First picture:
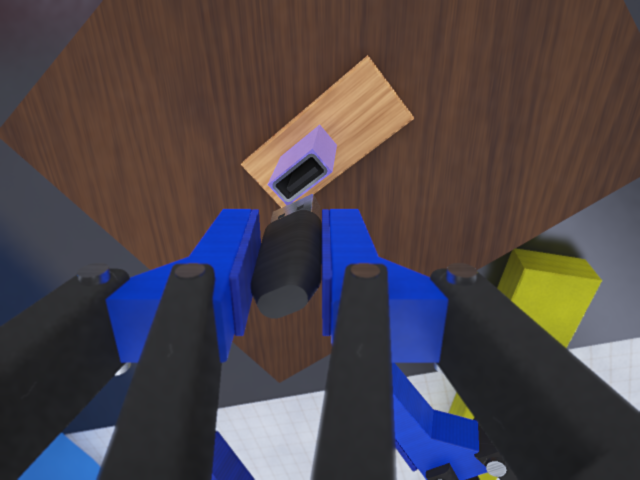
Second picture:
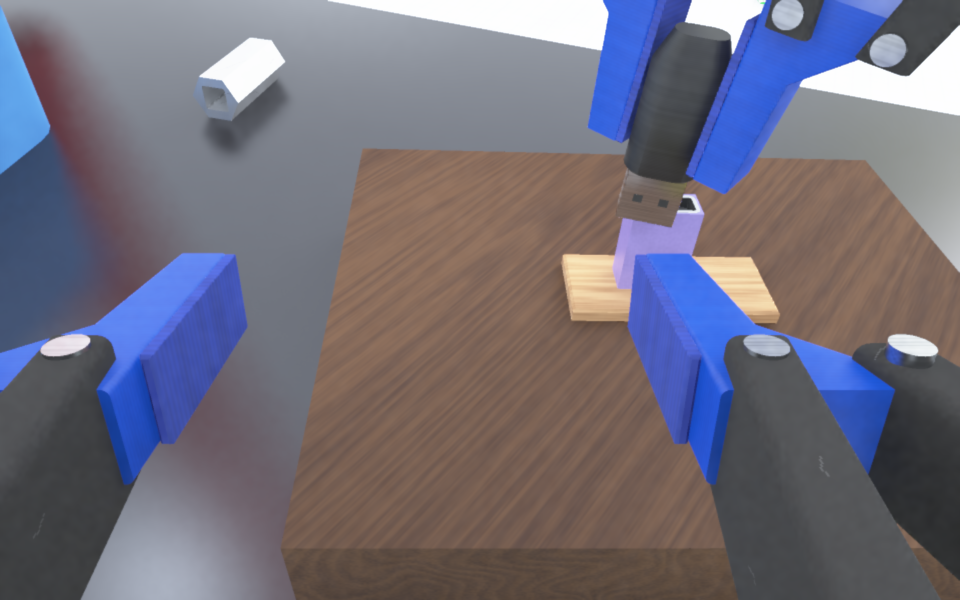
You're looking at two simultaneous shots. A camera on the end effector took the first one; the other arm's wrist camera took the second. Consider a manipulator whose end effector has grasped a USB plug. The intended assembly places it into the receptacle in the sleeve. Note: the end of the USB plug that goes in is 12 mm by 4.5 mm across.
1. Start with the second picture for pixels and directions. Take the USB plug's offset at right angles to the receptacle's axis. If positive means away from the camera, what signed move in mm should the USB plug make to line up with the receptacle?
+7.6 mm

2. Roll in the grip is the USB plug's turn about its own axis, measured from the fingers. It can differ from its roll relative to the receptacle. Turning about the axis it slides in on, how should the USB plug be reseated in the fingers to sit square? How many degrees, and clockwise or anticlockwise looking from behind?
27 degrees clockwise

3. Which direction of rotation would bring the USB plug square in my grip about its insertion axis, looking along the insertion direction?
Clockwise

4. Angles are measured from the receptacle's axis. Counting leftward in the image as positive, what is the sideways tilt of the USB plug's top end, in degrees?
-4°

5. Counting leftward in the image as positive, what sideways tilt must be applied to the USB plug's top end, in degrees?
4°

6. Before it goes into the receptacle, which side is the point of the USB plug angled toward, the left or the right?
It's angled toward the left.

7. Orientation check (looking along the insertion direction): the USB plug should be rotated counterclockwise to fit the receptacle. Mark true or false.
True

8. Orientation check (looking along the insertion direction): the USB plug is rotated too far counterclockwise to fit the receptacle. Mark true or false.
False

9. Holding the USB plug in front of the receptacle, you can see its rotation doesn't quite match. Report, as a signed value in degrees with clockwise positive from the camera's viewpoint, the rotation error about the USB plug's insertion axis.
+13 degrees

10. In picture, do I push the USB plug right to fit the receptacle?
Yes

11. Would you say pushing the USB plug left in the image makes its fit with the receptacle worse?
Yes

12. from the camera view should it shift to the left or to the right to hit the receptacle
to the right
